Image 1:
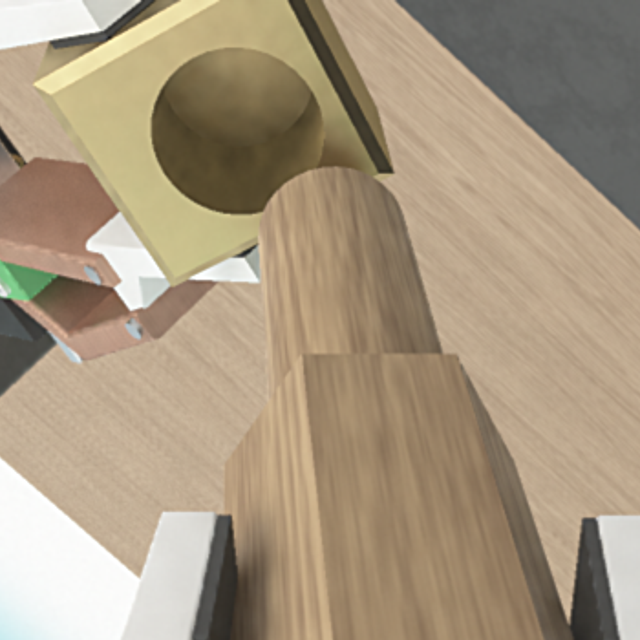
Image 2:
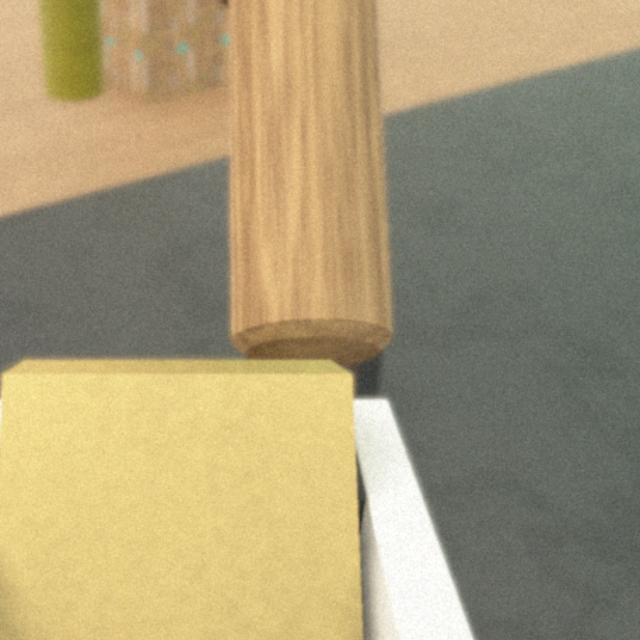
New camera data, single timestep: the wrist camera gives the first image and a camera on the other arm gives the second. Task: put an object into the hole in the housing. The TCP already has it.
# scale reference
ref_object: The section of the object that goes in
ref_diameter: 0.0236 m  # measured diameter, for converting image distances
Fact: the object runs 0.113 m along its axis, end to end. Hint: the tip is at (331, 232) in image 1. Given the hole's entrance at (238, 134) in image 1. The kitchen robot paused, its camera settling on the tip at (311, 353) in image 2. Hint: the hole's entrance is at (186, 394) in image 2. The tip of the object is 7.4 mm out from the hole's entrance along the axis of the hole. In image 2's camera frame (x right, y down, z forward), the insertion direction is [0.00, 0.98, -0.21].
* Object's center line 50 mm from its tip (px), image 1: (360, 401)
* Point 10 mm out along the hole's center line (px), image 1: (238, 159)
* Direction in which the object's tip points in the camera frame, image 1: [-0.10, -0.60, 0.80]
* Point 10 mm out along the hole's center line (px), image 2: (185, 324)
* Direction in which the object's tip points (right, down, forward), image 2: [-0.01, 0.98, -0.22]
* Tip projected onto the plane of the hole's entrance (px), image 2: (313, 402)
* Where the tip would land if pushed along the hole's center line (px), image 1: (328, 212)
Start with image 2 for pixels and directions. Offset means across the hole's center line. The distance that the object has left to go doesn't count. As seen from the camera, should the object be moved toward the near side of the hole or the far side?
near
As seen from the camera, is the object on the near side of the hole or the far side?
far
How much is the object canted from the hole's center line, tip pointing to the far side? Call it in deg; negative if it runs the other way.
-1
